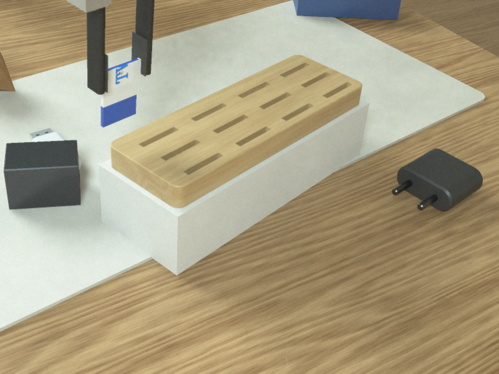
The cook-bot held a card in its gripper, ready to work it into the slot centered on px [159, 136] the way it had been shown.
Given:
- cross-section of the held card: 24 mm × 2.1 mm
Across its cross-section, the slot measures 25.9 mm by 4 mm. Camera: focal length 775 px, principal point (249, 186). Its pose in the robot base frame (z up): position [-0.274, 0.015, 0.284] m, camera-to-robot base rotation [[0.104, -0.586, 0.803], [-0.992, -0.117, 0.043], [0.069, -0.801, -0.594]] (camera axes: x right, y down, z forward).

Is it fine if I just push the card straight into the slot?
Not yet. Tilt the card's back end 3 deg left, pivoting on its leading end. Move the card 2.03 cm right and 0.57 cm away from the camera. Then slide it straight in.
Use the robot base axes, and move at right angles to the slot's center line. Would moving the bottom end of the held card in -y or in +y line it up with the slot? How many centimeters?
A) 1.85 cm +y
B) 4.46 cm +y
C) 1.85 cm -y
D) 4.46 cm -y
C
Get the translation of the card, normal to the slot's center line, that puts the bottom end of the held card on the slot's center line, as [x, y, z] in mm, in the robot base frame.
[10.1, -18.5, 0.0]
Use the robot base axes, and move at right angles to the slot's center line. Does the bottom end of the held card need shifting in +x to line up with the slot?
Yes
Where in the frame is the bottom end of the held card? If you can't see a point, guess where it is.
(120, 119)
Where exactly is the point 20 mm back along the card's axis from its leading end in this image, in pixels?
(120, 86)
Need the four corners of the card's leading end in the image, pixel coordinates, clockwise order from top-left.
(100, 126), (136, 111), (138, 113), (103, 127)
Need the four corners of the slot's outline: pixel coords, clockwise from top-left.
(138, 144), (173, 126), (178, 129), (143, 147)
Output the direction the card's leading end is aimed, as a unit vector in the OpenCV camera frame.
[-0.12, 0.80, 0.59]
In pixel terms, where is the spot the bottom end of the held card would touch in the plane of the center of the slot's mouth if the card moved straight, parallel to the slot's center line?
(120, 142)
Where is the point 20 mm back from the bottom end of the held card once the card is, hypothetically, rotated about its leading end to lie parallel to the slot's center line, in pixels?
(118, 85)
